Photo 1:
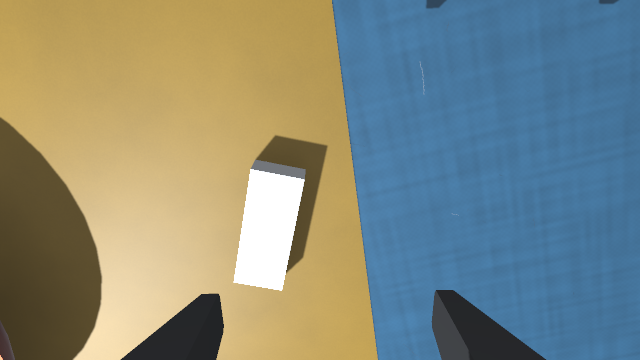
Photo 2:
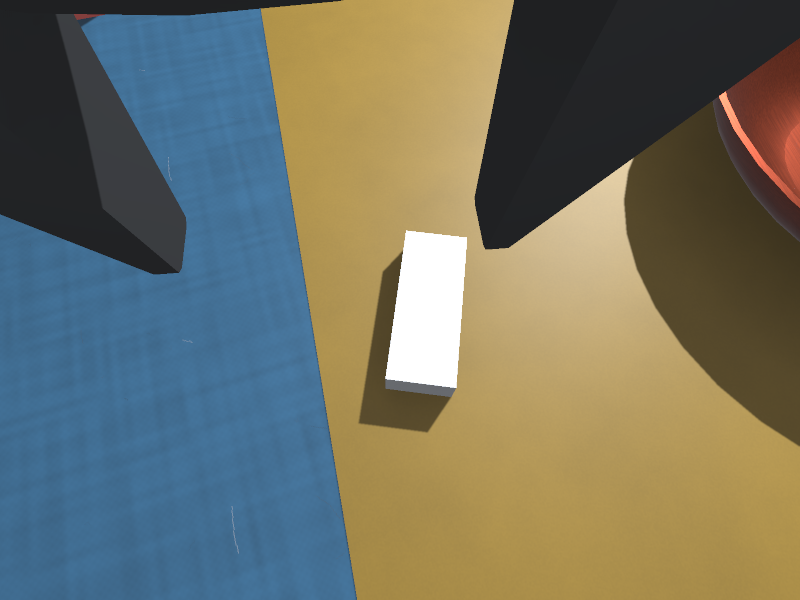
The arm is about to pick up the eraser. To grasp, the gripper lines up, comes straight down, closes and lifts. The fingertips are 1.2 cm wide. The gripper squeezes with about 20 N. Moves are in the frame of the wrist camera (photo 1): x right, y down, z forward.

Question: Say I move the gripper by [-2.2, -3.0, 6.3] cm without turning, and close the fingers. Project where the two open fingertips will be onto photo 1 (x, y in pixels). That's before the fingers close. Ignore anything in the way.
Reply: [207, 192] and [340, 190]

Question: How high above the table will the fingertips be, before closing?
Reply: 1.7 cm

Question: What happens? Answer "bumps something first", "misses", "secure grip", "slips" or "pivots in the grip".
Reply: misses

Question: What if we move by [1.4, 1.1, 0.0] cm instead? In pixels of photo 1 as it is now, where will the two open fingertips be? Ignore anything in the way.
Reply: [274, 352] and [485, 349]

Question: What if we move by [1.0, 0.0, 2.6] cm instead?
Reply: [270, 285] and [440, 282]
